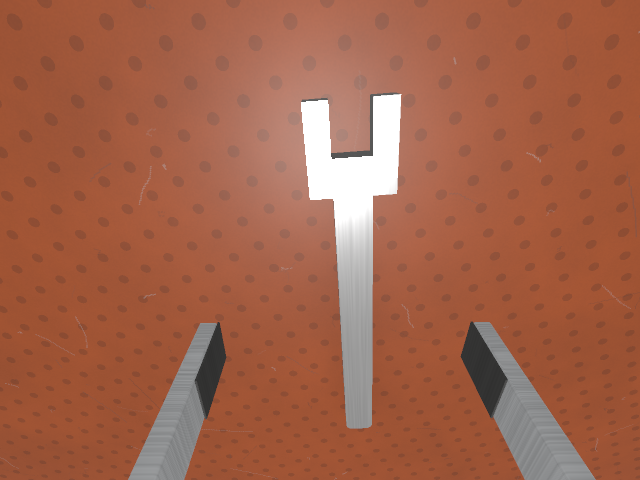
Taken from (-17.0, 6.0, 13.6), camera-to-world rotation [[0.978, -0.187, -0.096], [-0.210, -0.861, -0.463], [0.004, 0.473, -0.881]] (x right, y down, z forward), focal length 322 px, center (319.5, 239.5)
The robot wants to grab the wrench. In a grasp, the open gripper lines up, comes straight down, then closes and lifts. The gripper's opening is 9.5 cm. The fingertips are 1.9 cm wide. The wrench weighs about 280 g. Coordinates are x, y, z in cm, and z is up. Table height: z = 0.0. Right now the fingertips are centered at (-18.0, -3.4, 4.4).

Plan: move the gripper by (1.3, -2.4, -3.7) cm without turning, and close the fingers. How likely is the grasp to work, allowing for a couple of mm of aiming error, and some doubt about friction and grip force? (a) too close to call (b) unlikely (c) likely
c

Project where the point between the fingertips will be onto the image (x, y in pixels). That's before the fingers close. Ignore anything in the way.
(371, 315)
